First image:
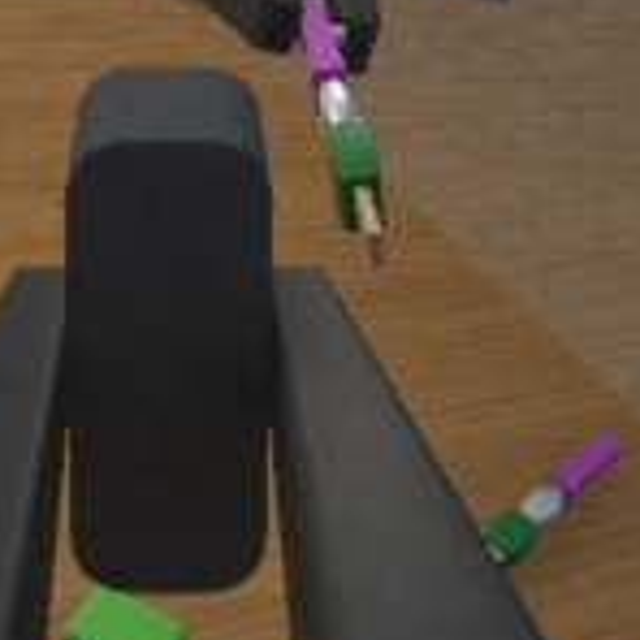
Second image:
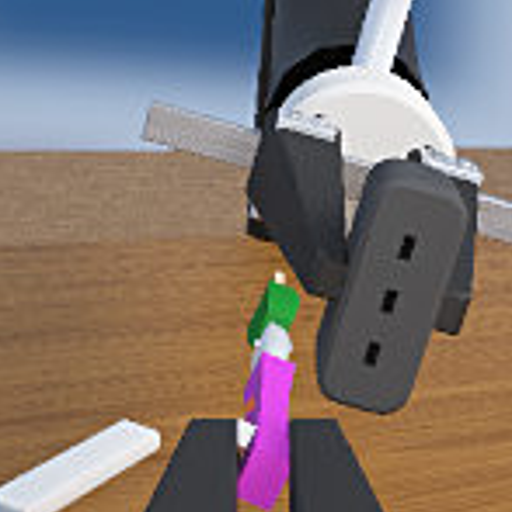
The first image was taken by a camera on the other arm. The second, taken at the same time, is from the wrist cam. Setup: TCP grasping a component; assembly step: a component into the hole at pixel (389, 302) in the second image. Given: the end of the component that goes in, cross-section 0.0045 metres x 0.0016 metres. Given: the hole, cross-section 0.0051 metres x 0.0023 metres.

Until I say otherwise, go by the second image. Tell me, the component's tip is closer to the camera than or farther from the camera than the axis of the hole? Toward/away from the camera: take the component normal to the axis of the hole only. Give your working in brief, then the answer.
The second image: tip at [275, 281], hole at [389, 302]
The first image: tip at [376, 249], hole at [172, 273]
Let g be the gap along the axis, d the offset away from the second image's camera, and s the offset to the right in the second image
s ≈ -22.6 mm
In the second image it looks -8.7 mm out along the axis: 0.35 g + 0.93 d + 0.13 s = -8.7
In the first image it looks 2.6 mm out along the axis: 0.51 g - 0.8 d + 0.32 s = 2.6
Solving: g = 6.0 mm, d = -8.5 mm
So: closer
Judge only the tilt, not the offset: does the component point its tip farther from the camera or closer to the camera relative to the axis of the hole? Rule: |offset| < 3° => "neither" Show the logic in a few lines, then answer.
If it were straight, the component would be seen about 19° from end-on
It's seen about 19° from end-on
Its back end leans 19 - 19 = 0°
So: neither
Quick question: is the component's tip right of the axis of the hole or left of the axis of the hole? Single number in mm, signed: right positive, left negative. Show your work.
Tip at [275, 281], hole at [389, 302]
Gap along the axis ≈ 6.0 mm
Pushed straight in, it lands at [275, 272]
Its miss has a component of 110.0 px left
Scale that way ≈ 4.87 px/mm
Offset = 110.0 / 4.87 = 22.6 mm
So: -22.6
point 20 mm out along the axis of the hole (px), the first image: [172, 191]
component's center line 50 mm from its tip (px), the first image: [328, 83]
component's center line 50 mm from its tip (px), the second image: [268, 386]
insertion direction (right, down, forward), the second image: [0.03, -0.19, 0.98]
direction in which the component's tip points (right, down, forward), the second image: [0.03, -0.19, 0.98]
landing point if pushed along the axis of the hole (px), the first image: [383, 276]
